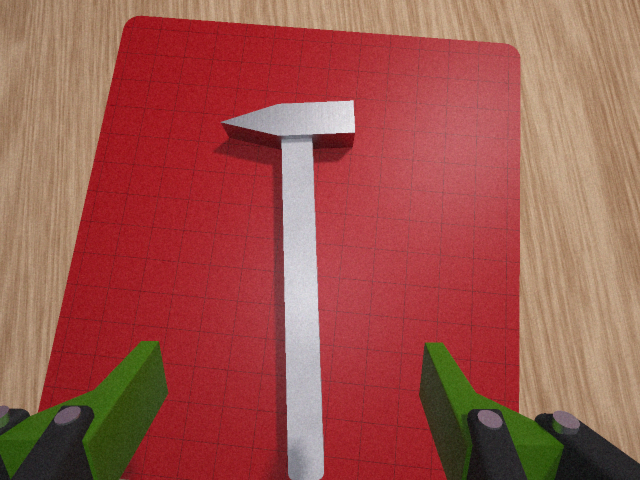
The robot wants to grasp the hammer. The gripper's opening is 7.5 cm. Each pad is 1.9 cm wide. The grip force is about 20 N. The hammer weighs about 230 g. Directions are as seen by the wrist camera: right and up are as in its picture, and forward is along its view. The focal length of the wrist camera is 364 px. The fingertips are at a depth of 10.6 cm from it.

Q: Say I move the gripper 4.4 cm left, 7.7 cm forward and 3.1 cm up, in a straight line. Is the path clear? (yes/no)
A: yes
